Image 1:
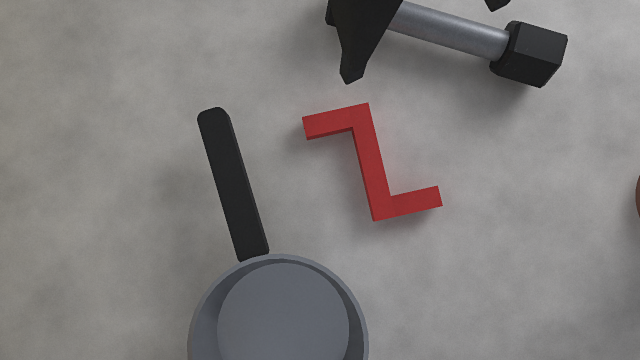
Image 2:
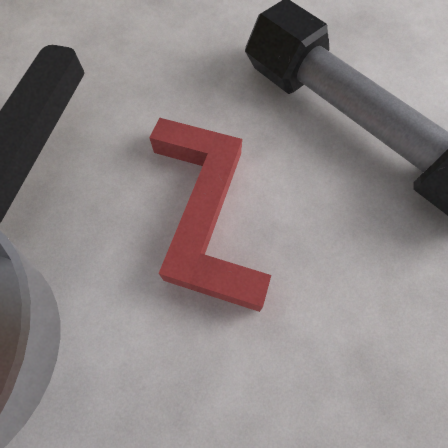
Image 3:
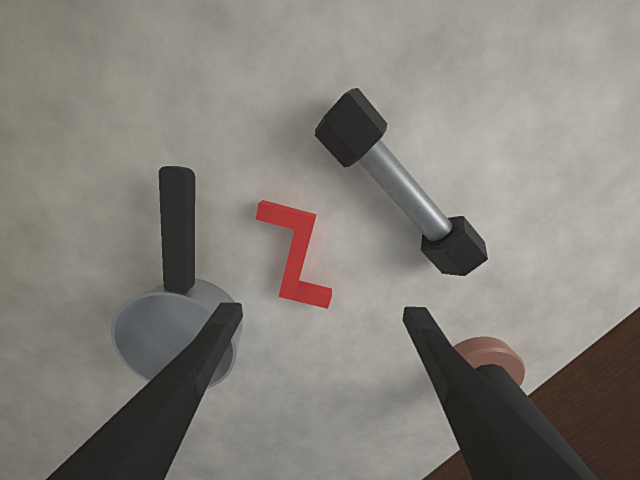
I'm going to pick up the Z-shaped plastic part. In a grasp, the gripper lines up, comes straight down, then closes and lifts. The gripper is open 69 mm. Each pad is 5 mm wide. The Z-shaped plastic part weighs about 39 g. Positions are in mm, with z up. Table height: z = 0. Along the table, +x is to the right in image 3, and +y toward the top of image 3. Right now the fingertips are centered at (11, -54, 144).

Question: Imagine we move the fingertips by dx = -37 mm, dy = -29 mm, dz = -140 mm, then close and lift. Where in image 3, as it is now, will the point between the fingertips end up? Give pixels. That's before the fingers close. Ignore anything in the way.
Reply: (288, 251)

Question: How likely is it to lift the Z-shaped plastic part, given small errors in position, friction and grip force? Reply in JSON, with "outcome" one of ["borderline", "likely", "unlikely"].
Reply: {"outcome": "likely"}
